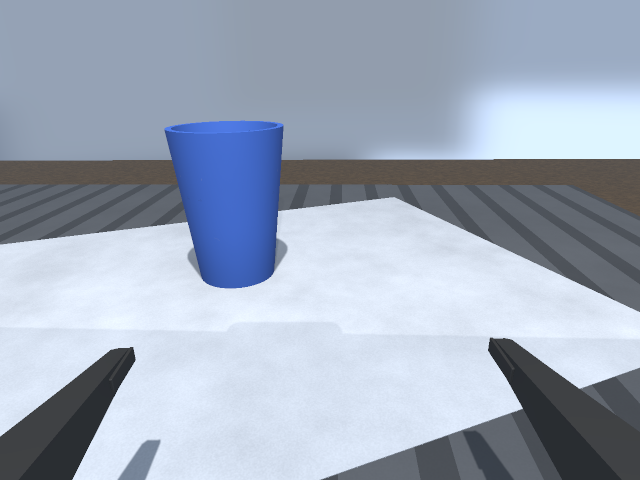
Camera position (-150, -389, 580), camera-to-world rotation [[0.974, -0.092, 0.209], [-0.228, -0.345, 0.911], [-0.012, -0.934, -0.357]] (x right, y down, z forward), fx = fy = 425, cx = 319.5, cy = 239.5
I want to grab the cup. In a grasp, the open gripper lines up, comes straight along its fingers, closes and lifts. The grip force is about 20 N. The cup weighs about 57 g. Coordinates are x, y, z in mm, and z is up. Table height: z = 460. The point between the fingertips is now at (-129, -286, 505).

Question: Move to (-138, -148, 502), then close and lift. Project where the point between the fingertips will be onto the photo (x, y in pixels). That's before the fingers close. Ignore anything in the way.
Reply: (248, 219)

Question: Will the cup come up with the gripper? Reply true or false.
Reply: false

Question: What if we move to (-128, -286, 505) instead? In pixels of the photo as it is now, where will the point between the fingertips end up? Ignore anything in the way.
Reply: (315, 348)

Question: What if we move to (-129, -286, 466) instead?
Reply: (315, 450)
